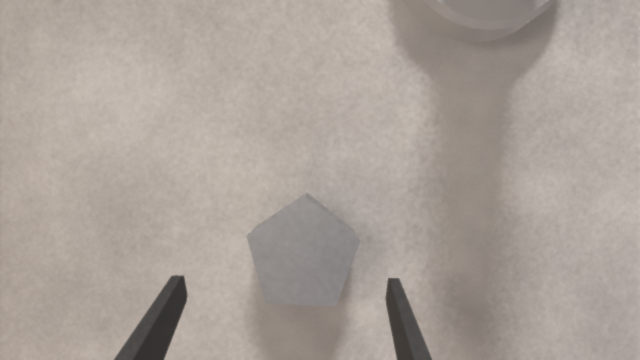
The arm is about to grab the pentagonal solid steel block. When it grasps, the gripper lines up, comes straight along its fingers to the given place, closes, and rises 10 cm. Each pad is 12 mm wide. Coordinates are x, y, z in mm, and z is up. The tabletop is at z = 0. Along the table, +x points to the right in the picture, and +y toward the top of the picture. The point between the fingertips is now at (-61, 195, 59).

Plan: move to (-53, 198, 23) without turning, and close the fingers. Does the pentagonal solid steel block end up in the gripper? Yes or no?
Yes
